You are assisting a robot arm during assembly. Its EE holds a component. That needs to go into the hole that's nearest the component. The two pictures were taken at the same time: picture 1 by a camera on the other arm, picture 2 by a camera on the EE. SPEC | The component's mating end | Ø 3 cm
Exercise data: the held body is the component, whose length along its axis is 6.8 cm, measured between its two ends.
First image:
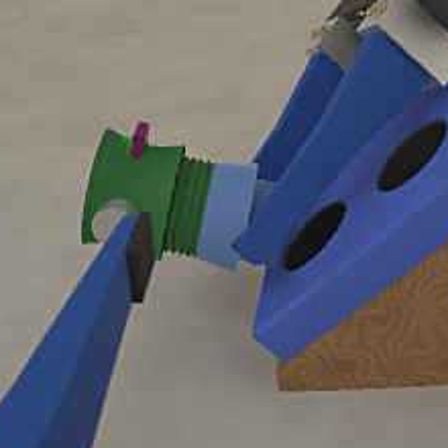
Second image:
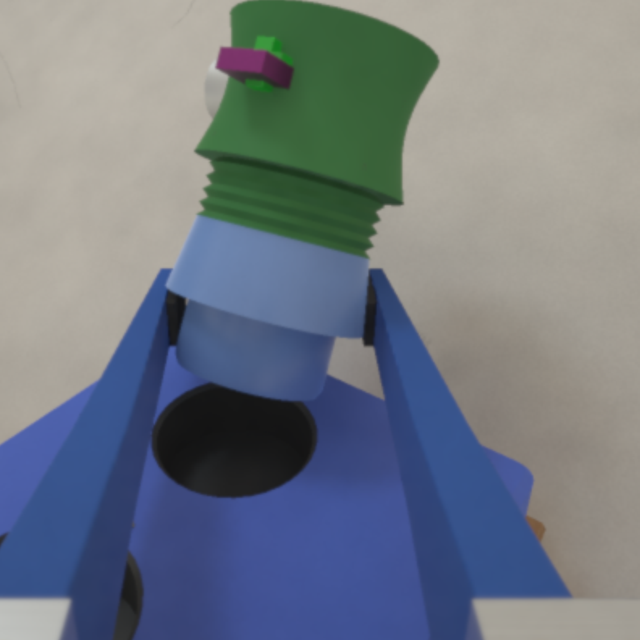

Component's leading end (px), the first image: [282, 227]
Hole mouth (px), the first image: [313, 235]
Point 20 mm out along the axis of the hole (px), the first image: [273, 200]
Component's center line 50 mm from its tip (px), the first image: [146, 197]
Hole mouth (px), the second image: [234, 432]
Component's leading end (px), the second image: [247, 376]
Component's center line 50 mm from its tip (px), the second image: [310, 131]
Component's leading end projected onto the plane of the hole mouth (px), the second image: [248, 416]
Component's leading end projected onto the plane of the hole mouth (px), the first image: [303, 244]
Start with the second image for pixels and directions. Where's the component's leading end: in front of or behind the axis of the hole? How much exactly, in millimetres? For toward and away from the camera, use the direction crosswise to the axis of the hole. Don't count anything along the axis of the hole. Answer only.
Behind, 4.3 mm
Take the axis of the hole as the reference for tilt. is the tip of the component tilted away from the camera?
no
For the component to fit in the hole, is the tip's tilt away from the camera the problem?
No
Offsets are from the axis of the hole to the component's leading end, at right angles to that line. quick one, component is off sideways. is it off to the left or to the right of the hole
to the right
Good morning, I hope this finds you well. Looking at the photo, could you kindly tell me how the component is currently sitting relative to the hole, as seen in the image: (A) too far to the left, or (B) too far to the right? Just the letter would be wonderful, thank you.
B
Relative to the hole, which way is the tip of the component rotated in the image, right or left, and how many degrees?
Left, 16 degrees
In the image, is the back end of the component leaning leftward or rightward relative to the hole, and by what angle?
Rightward, 16°
